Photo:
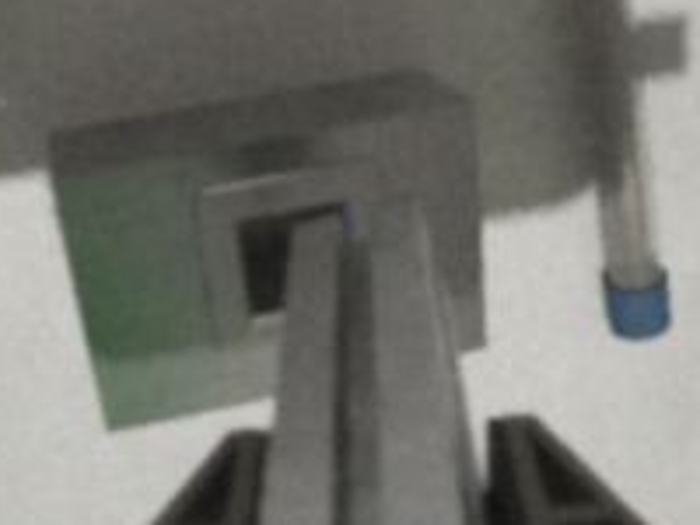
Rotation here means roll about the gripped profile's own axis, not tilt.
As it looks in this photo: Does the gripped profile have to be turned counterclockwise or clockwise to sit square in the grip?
Clockwise
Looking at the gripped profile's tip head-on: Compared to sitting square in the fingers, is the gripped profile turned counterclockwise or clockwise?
Clockwise
